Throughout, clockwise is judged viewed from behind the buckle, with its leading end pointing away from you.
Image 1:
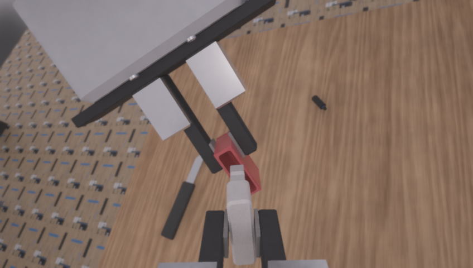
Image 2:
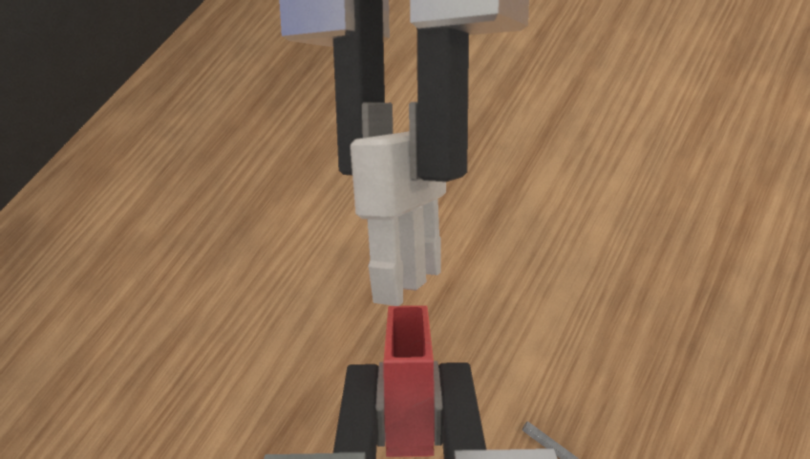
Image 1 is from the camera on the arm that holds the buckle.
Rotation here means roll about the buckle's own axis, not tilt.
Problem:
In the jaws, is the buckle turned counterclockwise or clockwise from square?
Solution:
Counterclockwise

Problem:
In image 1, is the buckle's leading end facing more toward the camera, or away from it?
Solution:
Away
